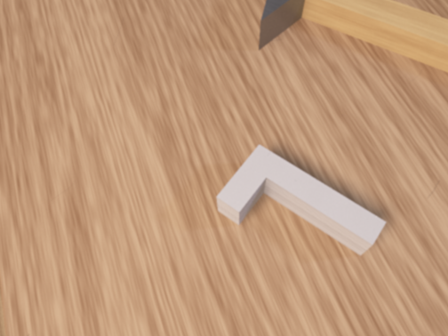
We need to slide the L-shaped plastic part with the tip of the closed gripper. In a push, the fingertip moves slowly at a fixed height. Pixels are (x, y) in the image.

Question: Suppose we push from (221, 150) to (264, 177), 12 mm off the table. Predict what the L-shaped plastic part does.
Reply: It slides along with almost no turn.
